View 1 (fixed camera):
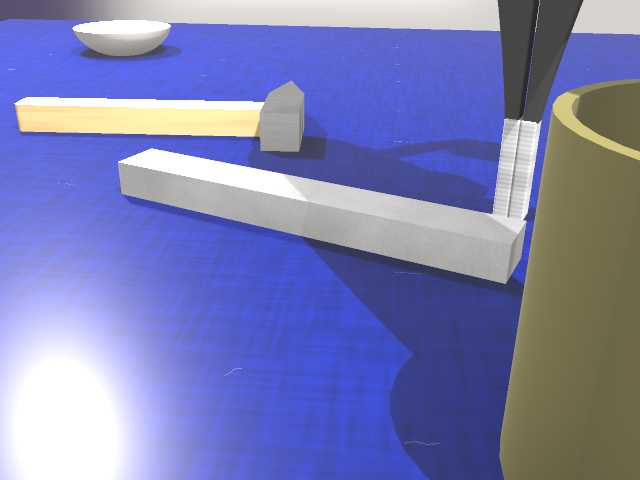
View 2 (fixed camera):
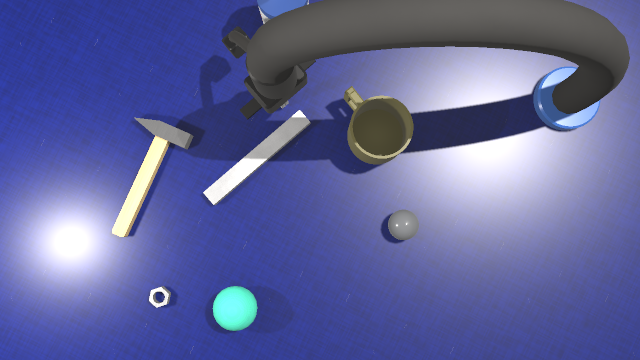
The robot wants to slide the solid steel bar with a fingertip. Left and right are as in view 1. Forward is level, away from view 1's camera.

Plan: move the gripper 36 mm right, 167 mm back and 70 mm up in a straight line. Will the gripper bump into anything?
Yes
